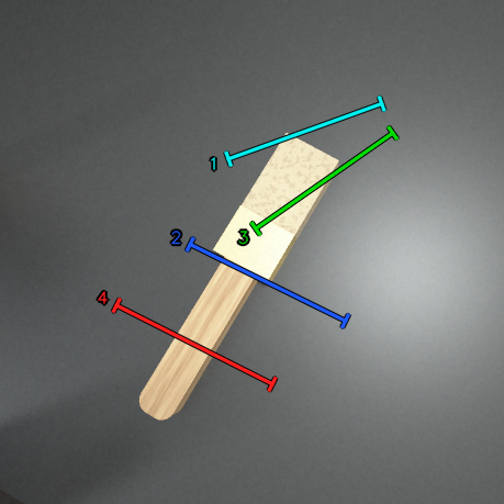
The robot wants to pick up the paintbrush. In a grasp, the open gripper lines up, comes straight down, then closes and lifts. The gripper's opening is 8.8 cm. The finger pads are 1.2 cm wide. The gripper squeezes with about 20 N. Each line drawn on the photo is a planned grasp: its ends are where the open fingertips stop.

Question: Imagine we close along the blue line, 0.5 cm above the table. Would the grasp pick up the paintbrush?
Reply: Yes.
